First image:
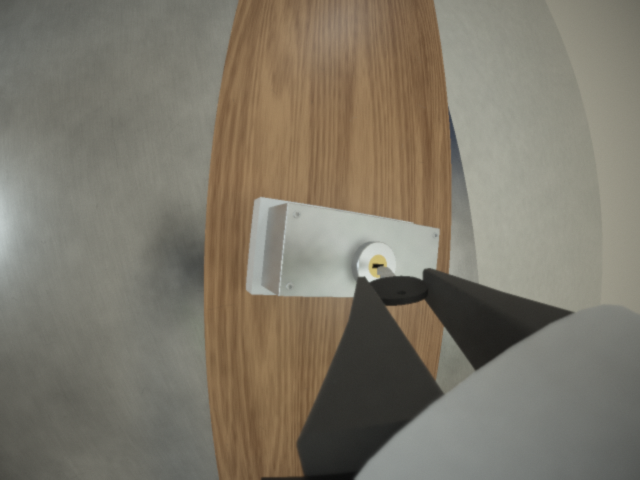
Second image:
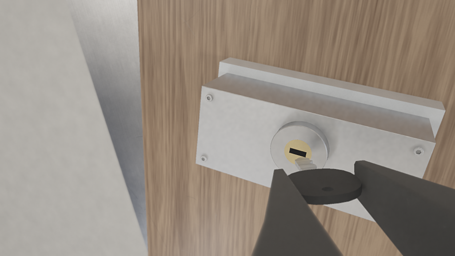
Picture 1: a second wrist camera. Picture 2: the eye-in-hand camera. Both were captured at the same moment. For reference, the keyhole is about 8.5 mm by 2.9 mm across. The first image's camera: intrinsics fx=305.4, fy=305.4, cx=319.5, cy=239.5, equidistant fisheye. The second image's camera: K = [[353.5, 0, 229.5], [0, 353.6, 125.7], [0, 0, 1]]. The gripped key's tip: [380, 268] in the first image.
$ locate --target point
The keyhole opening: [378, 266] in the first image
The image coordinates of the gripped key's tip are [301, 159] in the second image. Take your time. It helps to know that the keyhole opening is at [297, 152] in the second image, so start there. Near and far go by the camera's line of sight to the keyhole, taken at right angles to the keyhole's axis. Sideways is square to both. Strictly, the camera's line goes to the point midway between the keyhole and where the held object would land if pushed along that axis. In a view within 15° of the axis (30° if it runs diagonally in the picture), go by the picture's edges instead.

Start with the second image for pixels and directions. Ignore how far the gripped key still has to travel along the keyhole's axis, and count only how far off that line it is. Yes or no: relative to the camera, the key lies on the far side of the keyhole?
No
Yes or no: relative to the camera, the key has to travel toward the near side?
No
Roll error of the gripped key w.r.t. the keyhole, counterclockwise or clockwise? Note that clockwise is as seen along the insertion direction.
Counterclockwise
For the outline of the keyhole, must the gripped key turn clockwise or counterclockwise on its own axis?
Clockwise
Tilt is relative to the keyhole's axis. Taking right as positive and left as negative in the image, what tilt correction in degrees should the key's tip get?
19°
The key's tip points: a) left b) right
a
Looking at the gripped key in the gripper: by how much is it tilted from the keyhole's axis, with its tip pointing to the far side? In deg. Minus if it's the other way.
+19
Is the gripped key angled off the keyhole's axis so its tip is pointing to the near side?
No
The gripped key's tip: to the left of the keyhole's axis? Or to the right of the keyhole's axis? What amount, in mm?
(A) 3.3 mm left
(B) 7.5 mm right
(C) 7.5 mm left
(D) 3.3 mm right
D
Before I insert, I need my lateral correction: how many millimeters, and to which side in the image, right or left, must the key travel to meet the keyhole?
3.3 mm, left
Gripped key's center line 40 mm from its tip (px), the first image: [400, 295]
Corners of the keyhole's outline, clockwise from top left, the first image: [372, 263], [383, 264], [383, 268], [371, 268]
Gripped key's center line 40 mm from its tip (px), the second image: [326, 191]
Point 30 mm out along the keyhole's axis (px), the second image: [281, 180]
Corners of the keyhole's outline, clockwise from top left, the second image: [290, 147], [306, 152], [305, 157], [289, 152]
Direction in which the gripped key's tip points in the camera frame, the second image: [-0.03, -0.20, 0.98]
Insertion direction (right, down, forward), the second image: [0.39, -0.34, 0.86]
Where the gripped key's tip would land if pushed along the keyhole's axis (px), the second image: [305, 153]
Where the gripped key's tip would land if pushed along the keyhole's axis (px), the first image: [372, 267]
